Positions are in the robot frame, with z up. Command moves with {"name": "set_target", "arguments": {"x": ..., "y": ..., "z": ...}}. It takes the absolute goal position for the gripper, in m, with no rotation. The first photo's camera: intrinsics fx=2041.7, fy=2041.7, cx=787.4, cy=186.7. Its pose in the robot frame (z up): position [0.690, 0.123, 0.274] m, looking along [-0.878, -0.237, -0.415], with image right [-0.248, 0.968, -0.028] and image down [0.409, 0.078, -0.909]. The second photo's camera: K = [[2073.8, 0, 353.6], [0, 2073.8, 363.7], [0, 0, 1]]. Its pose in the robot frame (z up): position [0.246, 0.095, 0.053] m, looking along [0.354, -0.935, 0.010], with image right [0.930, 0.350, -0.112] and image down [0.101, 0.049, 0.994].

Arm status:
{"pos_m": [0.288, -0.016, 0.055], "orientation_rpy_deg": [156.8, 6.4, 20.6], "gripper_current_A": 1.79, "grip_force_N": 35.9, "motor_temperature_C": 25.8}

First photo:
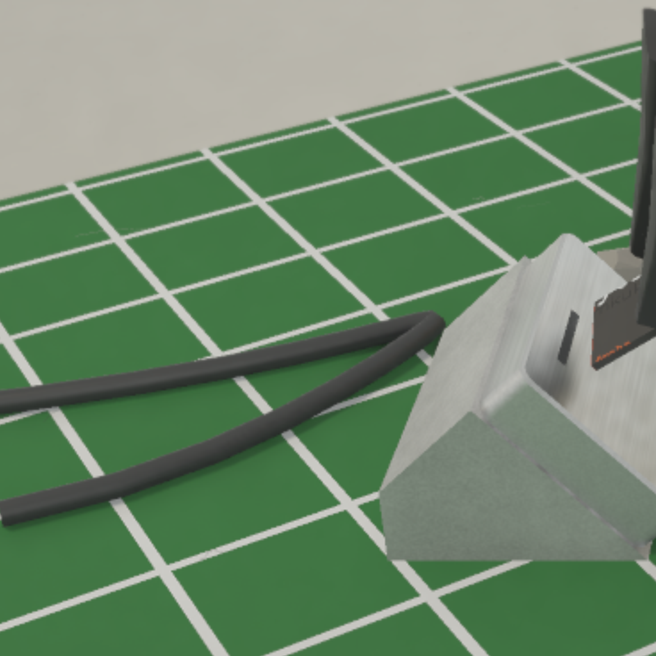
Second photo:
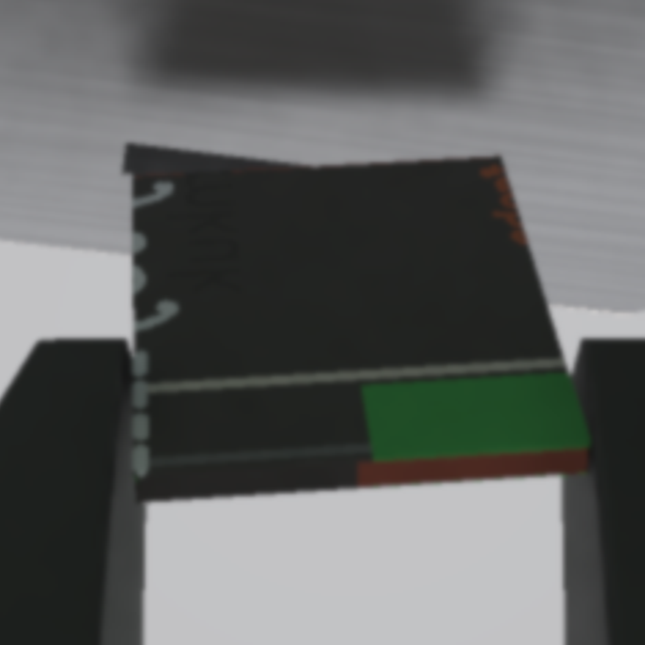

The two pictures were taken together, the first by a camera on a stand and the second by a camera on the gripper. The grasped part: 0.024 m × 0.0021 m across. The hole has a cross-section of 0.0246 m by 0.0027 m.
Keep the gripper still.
{"name": "set_target", "arguments": {"x": 0.288, "y": -0.016, "z": 0.055}}

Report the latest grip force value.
35.9 N

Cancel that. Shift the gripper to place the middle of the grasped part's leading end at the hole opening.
{"name": "set_target", "arguments": {"x": 0.289, "y": -0.022, "z": 0.055}}
